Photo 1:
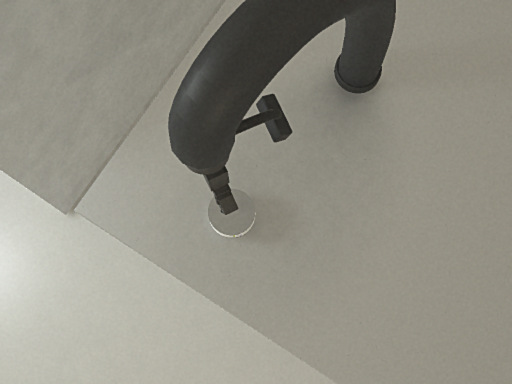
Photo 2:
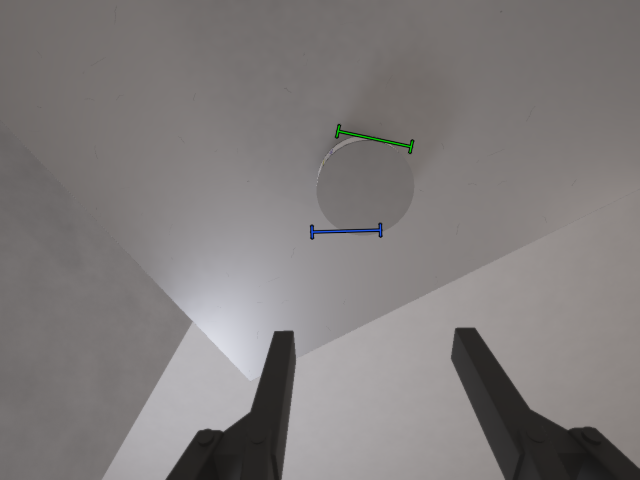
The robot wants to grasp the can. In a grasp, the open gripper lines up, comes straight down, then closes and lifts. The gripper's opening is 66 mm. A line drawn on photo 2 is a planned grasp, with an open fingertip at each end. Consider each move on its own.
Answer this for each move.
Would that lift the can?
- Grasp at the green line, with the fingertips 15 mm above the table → No
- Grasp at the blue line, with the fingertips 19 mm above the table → No
